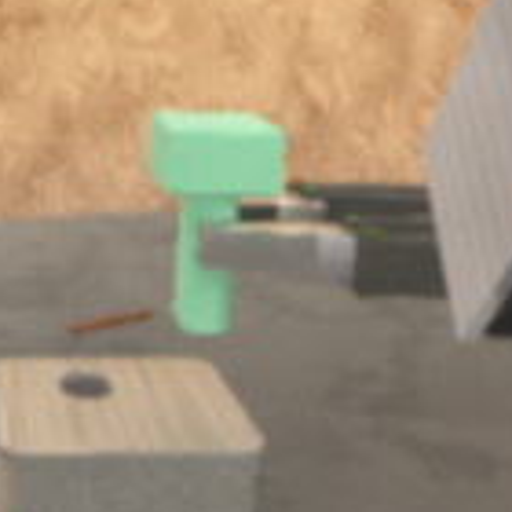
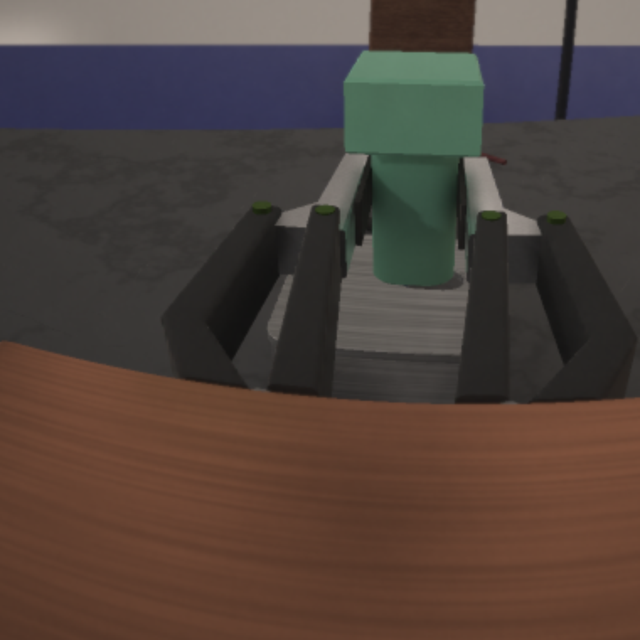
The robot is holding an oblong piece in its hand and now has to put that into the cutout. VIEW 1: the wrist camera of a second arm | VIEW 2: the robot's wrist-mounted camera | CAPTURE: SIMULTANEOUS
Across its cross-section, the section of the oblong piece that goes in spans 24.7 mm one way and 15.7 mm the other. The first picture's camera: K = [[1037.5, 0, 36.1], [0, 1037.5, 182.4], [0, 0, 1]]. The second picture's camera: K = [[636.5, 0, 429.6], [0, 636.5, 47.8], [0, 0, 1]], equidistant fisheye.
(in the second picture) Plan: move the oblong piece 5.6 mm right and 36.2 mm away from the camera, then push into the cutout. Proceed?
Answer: No. Swing the oblong piece's rear end 2.0° right, pivoting on its tip. Then make that move, and push it straight in.
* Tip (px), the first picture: (200, 321)
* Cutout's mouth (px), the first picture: (85, 383)
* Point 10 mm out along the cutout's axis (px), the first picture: (86, 354)
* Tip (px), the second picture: (413, 273)
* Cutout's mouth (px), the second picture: (429, 276)
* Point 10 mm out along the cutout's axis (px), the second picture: (431, 253)
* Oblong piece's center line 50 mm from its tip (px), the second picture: (415, 118)
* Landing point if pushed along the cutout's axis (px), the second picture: (410, 332)
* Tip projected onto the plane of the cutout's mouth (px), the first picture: (197, 389)
